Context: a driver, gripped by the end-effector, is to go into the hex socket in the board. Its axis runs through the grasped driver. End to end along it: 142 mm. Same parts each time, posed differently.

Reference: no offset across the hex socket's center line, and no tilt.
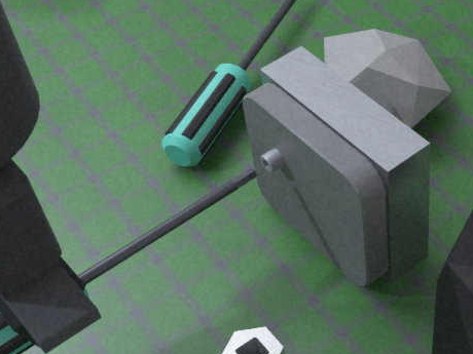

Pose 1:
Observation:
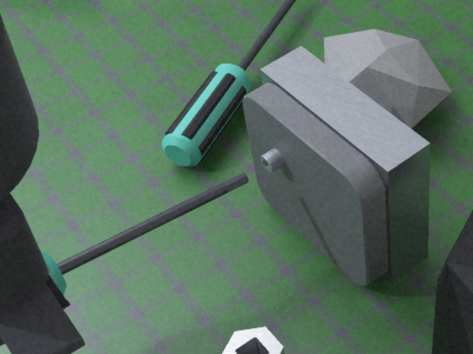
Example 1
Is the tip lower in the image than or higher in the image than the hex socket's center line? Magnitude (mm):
0.0 mm
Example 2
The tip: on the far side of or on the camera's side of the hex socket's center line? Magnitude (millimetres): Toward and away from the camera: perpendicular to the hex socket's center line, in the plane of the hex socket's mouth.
0.0 mm
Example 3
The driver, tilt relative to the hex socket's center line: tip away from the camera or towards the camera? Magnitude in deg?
Towards, 1°

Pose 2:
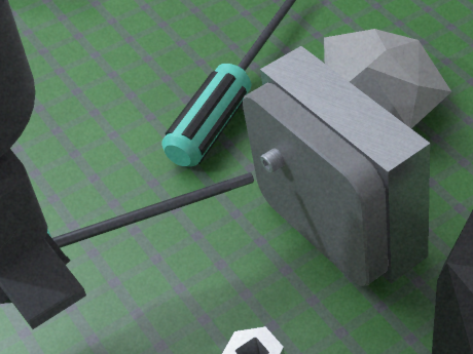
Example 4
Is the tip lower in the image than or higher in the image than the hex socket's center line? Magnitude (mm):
Lower, 1.4 mm
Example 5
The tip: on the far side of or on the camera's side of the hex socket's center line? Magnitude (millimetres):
Far side, 1.9 mm
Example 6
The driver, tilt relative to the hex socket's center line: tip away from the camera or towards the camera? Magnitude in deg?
Towards, 6°
